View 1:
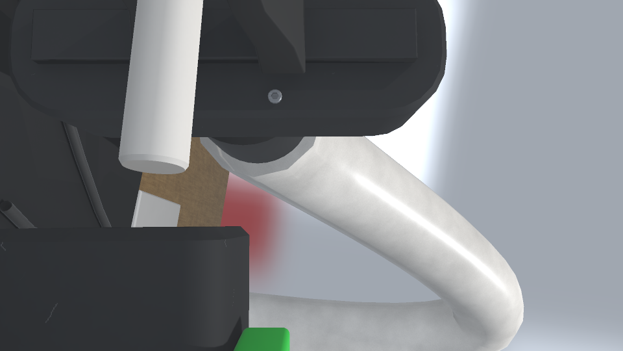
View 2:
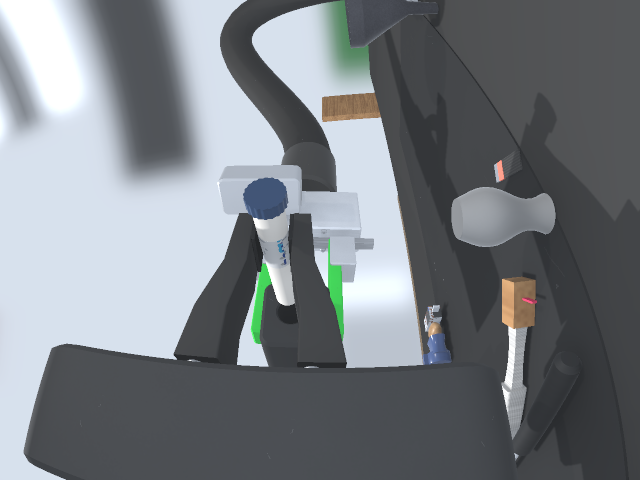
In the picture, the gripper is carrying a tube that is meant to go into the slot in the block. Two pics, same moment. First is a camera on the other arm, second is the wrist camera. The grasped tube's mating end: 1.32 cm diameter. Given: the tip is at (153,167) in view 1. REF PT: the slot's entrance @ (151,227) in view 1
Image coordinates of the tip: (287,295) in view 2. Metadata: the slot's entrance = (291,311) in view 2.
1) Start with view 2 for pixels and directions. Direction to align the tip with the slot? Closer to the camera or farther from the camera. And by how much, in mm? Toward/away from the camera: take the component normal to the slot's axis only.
4 mm closer
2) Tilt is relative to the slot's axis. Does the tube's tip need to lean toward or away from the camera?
It needs to lean toward the camera.
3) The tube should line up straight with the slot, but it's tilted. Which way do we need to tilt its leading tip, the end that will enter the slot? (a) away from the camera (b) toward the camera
b
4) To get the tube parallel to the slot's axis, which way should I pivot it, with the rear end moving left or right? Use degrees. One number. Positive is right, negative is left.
3.2
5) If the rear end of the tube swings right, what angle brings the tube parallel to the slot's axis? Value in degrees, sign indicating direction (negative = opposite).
3.2
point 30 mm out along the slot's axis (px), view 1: (154,81)
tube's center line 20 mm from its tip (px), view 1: (163,72)
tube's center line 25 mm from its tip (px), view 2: (282,274)
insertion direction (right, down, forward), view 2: [-0.02, 0.66, 0.75]
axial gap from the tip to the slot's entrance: 12 mm
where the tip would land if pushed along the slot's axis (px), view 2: (289,306)
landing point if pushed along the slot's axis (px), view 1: (152,227)
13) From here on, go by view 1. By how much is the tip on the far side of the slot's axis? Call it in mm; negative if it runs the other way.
-4
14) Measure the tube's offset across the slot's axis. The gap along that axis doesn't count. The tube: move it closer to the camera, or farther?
Farther
